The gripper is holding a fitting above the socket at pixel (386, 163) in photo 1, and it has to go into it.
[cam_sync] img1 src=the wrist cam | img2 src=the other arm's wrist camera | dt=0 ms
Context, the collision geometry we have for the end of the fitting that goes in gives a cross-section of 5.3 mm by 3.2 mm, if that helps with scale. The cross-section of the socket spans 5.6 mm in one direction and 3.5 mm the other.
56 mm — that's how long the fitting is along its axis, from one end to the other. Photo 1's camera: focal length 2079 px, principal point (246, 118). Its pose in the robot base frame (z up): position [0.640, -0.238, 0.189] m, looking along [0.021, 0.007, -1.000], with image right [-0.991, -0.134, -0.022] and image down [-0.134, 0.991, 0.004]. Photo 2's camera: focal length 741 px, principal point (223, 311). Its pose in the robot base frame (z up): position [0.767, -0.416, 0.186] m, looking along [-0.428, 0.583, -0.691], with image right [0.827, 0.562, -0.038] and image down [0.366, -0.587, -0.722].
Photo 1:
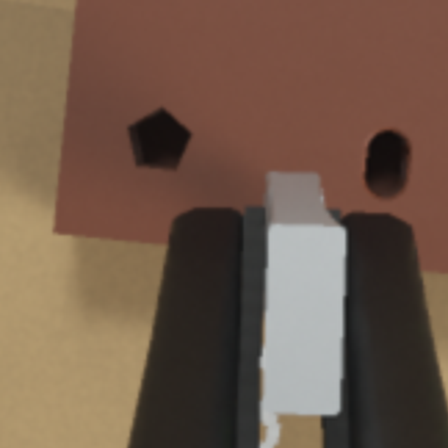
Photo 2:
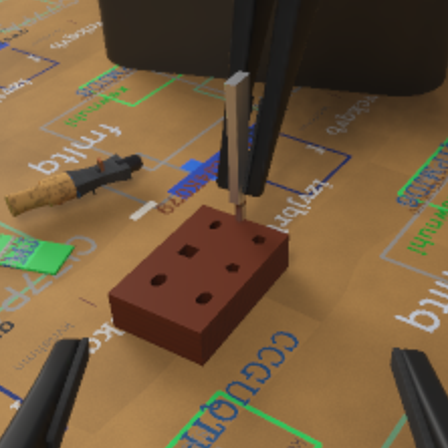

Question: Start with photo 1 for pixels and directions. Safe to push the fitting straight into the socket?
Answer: Not yet. Turn the fitting 4° clockwise, as seen from its tail end. Move the fitting 8.1 mm to the right and 5.3 mm toward the top of the picture. Then slide it straight in.
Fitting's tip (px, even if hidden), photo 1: (288, 228)
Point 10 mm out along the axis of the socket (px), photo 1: (392, 167)
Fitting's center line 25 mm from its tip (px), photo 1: (294, 261)
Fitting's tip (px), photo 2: (240, 218)
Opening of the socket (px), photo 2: (215, 224)
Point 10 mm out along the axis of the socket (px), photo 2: (214, 203)
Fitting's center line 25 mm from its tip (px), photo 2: (239, 160)
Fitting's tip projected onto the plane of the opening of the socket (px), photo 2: (240, 222)
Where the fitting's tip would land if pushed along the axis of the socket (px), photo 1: (288, 227)
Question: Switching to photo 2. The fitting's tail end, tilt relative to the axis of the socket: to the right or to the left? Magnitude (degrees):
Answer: 0°
